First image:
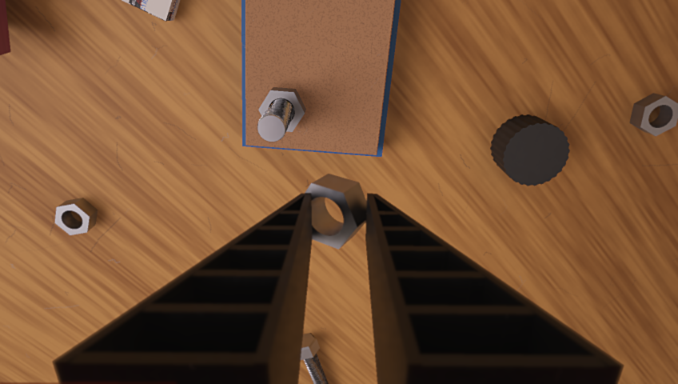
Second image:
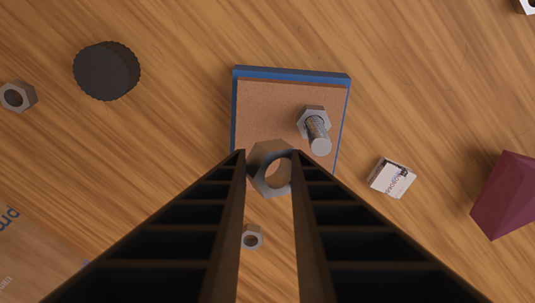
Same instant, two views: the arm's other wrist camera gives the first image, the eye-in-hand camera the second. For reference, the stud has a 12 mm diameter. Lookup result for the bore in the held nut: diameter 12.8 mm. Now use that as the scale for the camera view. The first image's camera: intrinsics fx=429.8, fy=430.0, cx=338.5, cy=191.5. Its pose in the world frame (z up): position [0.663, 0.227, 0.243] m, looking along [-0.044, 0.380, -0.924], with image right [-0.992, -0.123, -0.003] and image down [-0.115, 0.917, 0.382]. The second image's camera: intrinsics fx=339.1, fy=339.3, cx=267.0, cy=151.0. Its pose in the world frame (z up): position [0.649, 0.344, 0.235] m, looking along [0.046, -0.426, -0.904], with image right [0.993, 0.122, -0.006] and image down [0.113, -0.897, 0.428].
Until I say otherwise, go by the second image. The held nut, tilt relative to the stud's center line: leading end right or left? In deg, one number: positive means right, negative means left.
-29
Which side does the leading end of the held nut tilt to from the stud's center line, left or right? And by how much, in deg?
Left, 29°
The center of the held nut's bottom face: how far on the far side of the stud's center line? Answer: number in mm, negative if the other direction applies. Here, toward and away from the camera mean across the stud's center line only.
-19
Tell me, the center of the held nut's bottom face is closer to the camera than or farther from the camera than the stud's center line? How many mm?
Closer, 19 mm
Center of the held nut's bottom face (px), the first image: (341, 204)
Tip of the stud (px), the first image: (271, 128)
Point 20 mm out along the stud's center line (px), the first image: (263, 142)
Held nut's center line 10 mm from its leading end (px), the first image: (325, 216)
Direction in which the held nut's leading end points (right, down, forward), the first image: [0.50, -0.33, 0.80]
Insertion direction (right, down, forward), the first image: [0.00, -0.38, 0.92]
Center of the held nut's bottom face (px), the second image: (266, 162)
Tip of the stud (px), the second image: (321, 147)
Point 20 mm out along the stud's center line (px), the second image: (327, 164)
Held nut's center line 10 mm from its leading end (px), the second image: (279, 173)
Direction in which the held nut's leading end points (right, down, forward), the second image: [-0.49, -0.37, 0.79]
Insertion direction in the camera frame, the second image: [0.01, -0.43, 0.90]
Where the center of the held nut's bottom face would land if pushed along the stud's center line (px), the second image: (267, 122)
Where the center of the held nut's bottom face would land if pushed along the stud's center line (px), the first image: (341, 161)
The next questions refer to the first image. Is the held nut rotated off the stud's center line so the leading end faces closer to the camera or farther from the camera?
Closer
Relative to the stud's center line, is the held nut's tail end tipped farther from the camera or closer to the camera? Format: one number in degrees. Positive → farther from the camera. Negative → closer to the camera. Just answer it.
9
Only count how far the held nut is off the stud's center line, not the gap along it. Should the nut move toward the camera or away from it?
toward
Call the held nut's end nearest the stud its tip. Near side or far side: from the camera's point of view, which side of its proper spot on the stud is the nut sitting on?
Far side
